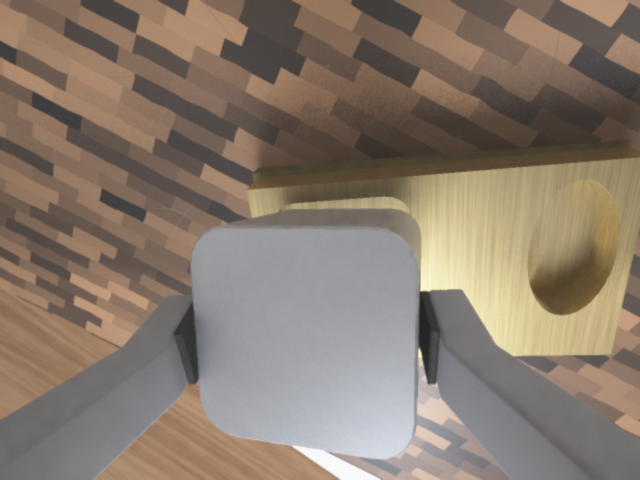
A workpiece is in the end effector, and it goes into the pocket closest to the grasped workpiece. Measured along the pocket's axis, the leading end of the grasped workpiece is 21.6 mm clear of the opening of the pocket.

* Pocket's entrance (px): (344, 264)
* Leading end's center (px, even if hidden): (342, 284)
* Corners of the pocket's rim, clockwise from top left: (268, 205), (412, 194), (415, 318), (289, 321)
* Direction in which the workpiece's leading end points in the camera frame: [0.26, -0.15, 0.95]
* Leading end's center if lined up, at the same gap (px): (341, 289)
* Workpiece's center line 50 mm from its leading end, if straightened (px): (330, 378)
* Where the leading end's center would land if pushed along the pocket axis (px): (346, 258)
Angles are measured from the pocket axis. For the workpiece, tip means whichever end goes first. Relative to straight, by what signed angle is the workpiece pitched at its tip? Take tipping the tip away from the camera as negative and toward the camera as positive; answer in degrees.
-14.3°
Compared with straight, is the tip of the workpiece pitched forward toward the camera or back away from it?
The tip is pitched back away from the camera.
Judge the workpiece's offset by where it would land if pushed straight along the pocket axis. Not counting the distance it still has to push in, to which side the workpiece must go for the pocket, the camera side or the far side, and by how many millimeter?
To the far side, 2.7 mm.
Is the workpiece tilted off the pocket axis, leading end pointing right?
Yes
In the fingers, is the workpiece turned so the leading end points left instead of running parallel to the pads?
No
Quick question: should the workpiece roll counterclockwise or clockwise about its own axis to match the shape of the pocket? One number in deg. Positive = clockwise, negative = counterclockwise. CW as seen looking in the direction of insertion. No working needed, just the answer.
-2.5
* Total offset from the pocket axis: 2.7 mm
